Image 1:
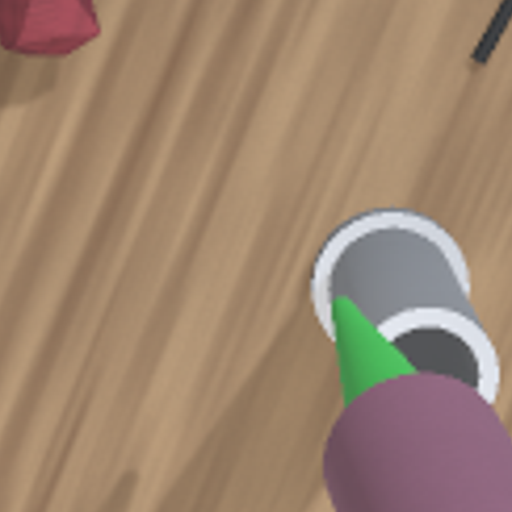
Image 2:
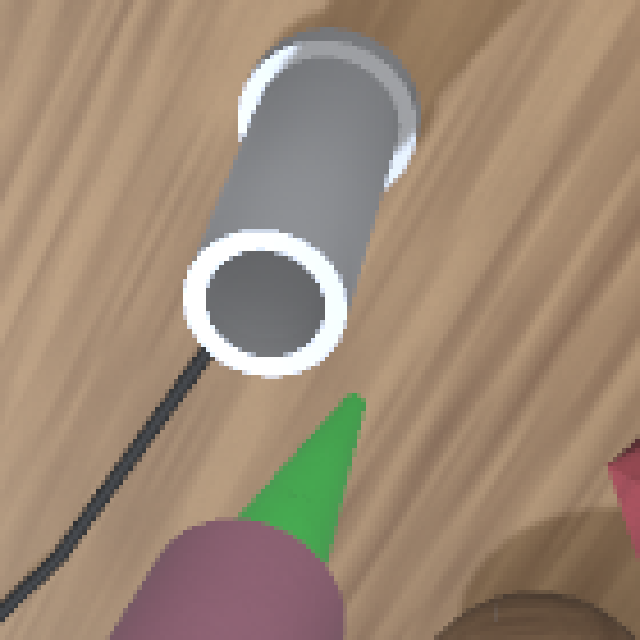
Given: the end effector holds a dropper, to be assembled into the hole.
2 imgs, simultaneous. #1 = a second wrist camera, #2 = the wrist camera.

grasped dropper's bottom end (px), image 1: [340, 306]
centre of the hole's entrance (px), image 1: [426, 377]
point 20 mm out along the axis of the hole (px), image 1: [447, 428]
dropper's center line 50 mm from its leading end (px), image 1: [428, 485]
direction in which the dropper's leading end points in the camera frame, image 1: [-0.29, -0.31, 0.90]
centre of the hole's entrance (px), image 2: [264, 304]
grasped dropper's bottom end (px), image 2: [354, 404]
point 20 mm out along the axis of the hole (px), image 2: [230, 405]
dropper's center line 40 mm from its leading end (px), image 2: [255, 590]
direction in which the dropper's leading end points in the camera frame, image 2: [0.30, -0.42, 0.86]
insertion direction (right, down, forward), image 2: [0.22, -0.52, 0.83]
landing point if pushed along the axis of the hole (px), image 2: [356, 394]
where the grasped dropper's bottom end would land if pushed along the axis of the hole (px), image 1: [339, 302]
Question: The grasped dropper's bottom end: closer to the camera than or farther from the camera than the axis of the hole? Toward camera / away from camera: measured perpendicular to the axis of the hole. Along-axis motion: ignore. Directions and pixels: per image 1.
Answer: closer
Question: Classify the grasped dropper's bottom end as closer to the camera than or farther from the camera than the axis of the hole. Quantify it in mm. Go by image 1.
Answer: closer, 11.7 mm
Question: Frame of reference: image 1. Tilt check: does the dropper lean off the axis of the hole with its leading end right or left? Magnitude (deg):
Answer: left, 3°
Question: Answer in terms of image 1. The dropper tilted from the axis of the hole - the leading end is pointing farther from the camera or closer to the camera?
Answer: closer
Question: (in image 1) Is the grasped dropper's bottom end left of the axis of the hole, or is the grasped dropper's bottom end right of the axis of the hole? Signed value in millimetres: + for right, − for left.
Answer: -6.4
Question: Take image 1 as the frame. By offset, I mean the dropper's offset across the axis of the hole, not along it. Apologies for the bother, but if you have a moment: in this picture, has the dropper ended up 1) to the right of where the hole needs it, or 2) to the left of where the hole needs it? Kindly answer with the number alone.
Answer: 2
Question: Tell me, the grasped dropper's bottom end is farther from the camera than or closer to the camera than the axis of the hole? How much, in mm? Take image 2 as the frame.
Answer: farther, 7.0 mm
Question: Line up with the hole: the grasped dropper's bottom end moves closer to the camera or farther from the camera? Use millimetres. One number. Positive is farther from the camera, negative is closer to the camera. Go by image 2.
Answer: -7.0
